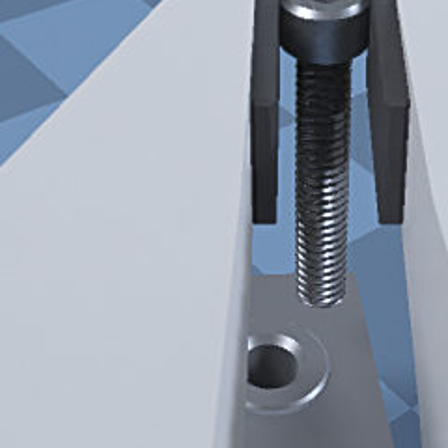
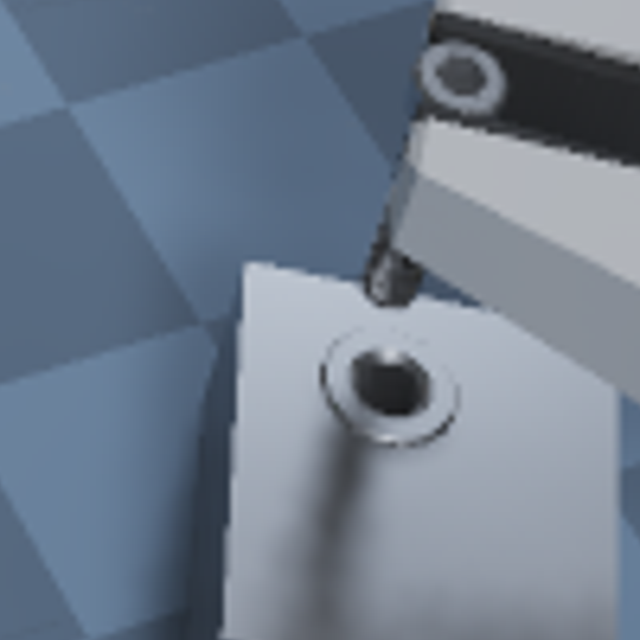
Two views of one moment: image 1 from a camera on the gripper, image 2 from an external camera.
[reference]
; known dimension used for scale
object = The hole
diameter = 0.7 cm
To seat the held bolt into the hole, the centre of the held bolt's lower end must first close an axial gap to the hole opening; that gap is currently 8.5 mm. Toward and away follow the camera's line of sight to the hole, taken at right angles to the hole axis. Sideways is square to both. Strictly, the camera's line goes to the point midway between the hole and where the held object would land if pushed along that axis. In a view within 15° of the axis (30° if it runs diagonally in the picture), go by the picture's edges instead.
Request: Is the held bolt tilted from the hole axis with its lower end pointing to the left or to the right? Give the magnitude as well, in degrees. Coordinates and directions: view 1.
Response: 3° right
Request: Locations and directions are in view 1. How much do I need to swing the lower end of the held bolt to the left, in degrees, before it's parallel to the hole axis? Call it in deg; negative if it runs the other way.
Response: 3
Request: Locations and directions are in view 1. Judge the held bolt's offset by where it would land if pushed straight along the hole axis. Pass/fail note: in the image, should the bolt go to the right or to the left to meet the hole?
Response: To the left
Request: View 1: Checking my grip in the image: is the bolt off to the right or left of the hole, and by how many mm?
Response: Right, 5.4 mm
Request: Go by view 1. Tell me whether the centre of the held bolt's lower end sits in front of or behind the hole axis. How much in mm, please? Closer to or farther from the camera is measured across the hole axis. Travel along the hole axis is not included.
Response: 3.0 mm behind
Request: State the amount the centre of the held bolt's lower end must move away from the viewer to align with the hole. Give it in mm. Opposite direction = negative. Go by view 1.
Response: -3.0
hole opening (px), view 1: (269, 360)
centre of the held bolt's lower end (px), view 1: (320, 292)
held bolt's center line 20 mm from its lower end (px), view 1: (322, 153)
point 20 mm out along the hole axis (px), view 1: (277, 229)
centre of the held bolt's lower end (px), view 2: (388, 288)
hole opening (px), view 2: (390, 383)
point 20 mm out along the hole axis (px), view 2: (428, 274)
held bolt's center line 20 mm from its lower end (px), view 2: (423, 185)
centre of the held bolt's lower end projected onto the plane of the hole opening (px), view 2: (372, 334)
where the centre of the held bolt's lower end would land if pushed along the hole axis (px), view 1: (316, 345)
